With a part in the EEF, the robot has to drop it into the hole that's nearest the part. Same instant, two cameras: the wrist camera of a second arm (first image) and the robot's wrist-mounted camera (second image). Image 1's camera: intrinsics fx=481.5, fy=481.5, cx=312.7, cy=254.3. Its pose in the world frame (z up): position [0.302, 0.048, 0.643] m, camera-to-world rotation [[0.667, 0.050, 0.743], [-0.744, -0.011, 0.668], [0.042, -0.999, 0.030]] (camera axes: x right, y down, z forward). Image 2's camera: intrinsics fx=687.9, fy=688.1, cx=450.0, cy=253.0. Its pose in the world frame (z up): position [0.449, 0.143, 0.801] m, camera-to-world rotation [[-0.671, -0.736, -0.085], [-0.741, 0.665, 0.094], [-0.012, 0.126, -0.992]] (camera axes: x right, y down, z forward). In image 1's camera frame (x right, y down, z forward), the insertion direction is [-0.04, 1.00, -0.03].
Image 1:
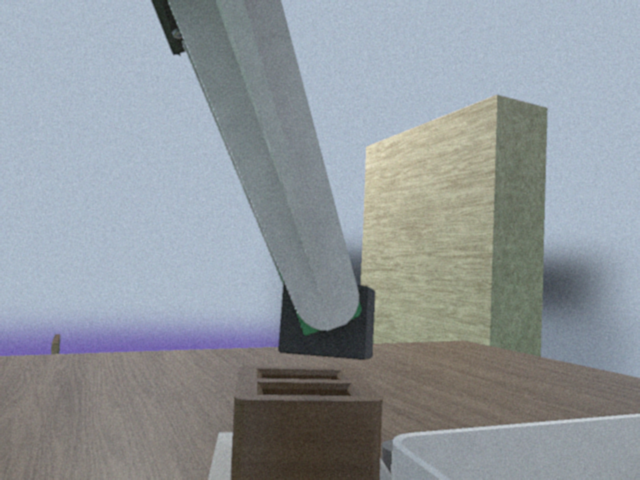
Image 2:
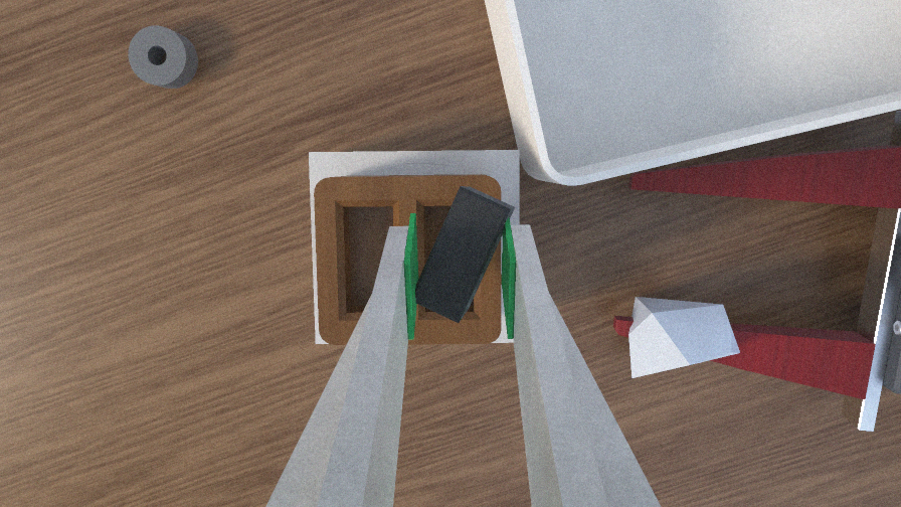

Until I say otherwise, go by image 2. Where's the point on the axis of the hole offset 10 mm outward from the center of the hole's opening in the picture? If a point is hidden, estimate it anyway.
[448, 265]

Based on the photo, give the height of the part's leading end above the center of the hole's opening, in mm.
12.8

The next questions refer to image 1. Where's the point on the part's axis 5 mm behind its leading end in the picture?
[326, 341]

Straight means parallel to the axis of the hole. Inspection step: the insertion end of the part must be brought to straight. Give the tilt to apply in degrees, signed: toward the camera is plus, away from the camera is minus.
-7°

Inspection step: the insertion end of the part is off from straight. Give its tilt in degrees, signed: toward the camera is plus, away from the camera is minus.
7°

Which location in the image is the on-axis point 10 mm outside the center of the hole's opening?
[308, 360]

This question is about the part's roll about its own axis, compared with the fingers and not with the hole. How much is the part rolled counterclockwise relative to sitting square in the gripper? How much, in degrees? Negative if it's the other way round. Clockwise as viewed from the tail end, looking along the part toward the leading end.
-25

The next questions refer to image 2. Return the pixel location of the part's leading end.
[470, 247]

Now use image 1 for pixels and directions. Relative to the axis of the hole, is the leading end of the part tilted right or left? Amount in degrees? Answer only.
1° left

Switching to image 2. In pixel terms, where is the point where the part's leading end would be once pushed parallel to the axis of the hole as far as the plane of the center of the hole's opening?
[469, 242]

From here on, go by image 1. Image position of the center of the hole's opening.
[307, 388]

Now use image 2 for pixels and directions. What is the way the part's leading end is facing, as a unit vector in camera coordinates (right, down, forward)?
[0.14, -0.09, 0.99]

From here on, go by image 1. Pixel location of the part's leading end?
[325, 356]

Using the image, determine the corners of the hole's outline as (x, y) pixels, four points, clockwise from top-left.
[262, 383], [347, 384], [355, 394], [262, 393]

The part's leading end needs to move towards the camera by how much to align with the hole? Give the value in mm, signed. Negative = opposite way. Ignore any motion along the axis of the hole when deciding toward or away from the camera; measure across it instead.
-5.3

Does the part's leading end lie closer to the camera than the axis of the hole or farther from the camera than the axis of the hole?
closer

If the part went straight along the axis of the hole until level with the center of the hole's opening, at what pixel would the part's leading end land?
[324, 393]

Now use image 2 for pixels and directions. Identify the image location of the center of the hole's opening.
[449, 260]

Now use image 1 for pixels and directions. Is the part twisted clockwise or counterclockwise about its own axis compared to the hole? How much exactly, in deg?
25° clockwise

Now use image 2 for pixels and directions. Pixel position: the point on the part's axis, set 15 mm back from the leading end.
[463, 252]

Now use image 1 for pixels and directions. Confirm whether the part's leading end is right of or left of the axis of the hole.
right
